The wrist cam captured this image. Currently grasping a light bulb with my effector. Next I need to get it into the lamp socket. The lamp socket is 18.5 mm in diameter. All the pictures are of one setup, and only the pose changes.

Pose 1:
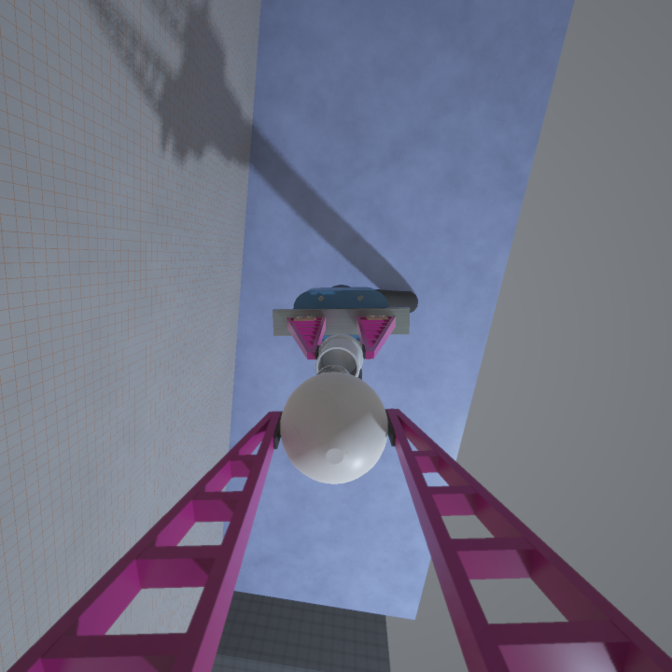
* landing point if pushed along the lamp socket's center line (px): (336, 371)

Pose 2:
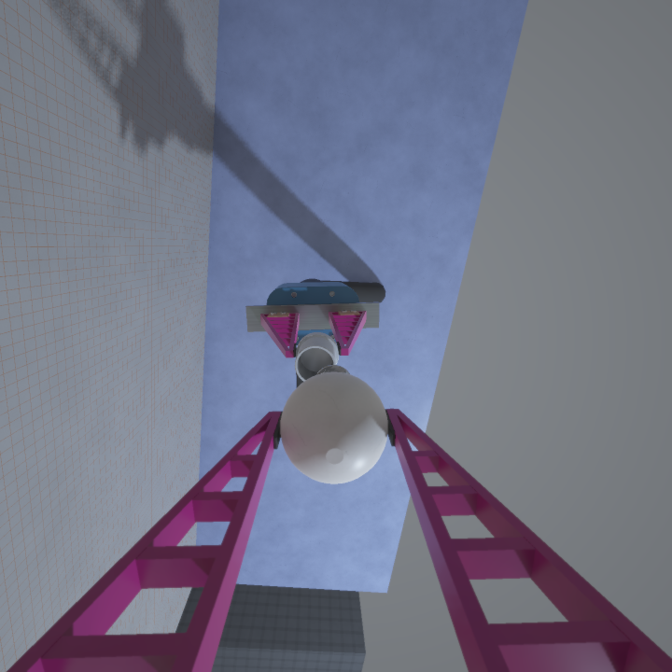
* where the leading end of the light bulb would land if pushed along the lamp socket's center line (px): (333, 363)

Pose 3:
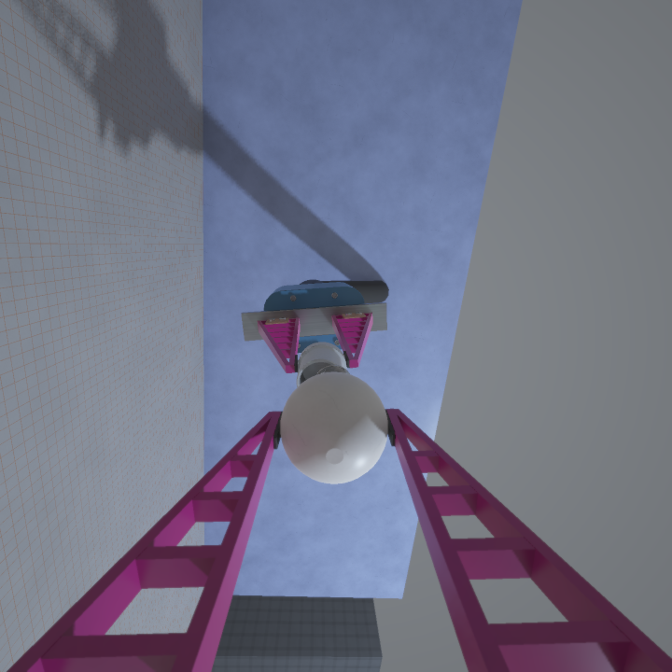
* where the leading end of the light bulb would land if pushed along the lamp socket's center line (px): (333, 381)

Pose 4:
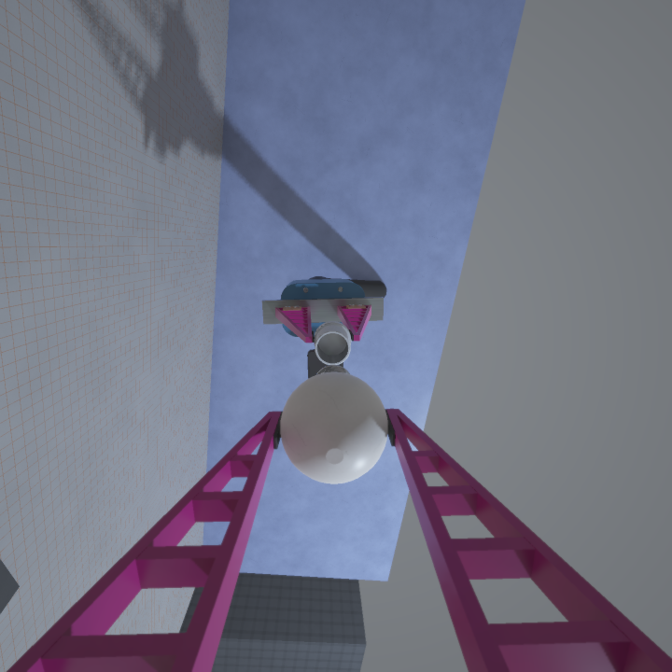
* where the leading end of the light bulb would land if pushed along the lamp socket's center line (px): (332, 348)

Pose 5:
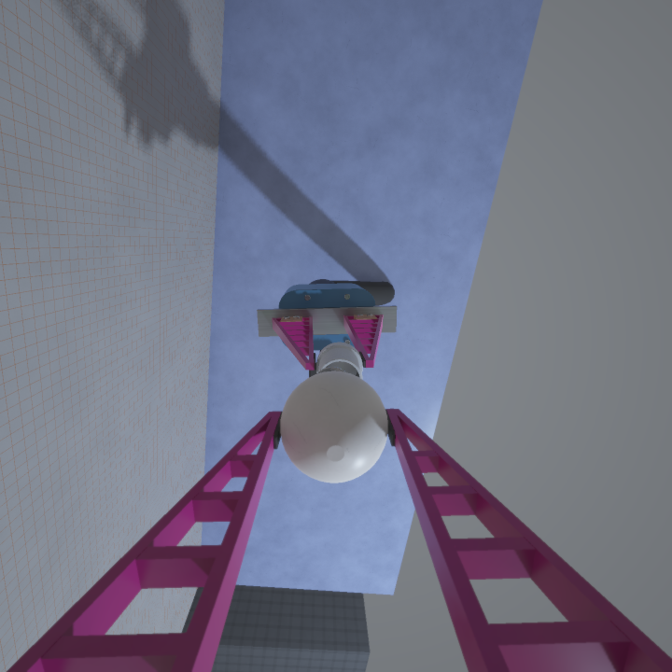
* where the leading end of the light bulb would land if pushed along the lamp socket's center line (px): (332, 375)

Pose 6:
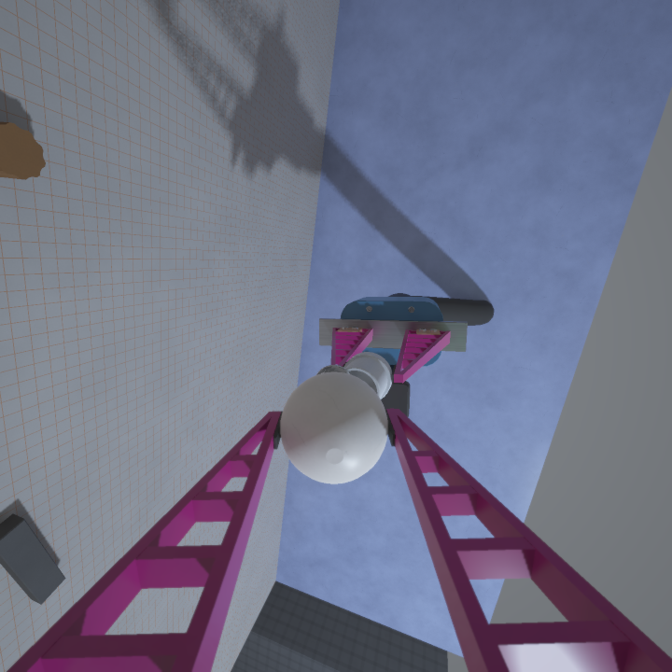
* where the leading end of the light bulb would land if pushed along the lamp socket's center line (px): (335, 380)

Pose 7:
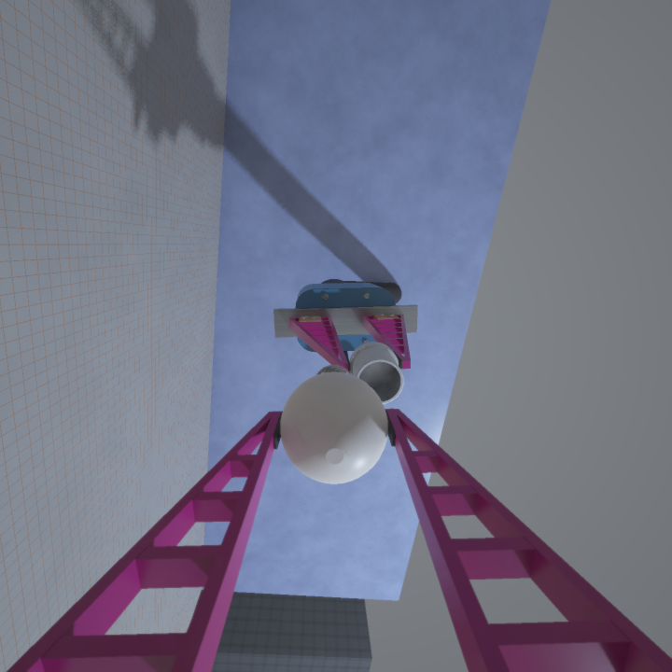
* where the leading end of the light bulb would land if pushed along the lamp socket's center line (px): (333, 381)

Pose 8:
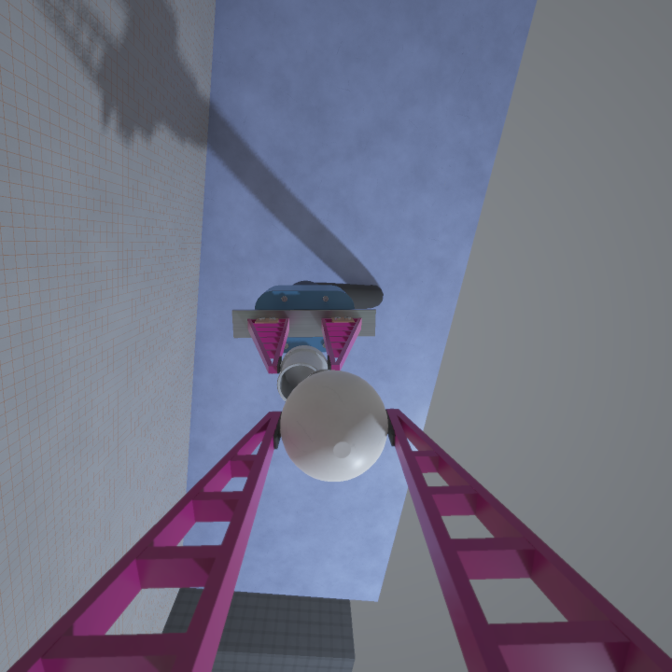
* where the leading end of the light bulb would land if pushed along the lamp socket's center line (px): (323, 383)
